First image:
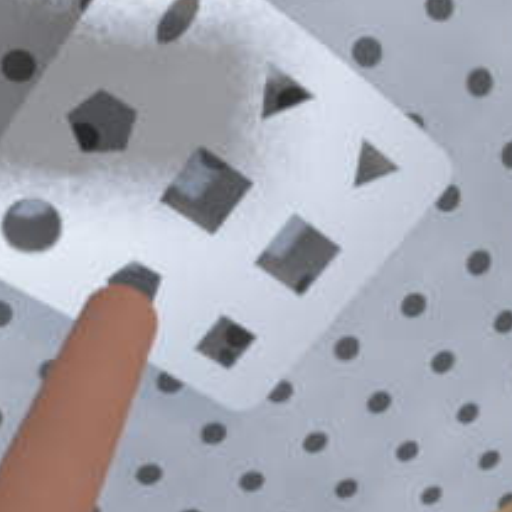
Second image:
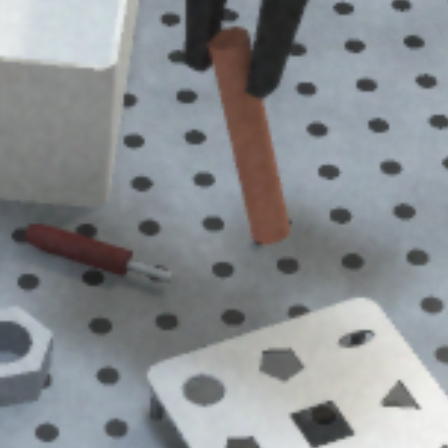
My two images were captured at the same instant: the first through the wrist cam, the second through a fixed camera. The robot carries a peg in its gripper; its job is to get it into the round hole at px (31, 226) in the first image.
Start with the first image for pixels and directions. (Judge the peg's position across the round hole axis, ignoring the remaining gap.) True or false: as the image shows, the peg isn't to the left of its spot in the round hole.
True

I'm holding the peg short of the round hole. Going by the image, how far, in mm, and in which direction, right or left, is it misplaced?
12.8 mm, right

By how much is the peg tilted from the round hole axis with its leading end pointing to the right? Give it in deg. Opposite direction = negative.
18

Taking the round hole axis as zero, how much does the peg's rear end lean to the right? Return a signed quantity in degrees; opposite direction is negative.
-18

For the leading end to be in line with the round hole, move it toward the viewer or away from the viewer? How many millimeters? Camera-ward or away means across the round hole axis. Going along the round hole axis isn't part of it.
away, 10.2 mm

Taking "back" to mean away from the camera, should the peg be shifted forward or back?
back
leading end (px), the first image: [119, 319]
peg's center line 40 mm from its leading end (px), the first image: [53, 469]
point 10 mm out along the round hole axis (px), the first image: [33, 242]
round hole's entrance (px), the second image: [203, 389]
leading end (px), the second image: [271, 232]
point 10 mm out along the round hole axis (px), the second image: [205, 370]
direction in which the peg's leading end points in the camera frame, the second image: [0.30, 0.73, 0.61]
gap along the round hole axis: 72.7 mm
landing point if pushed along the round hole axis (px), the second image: [248, 380]
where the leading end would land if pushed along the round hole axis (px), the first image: [78, 177]

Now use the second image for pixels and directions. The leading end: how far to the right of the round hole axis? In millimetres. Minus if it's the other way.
14.9

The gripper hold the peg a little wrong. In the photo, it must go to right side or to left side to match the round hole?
Left side

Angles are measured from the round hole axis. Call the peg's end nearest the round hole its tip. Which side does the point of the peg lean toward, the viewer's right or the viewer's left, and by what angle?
The viewer's right, 17°
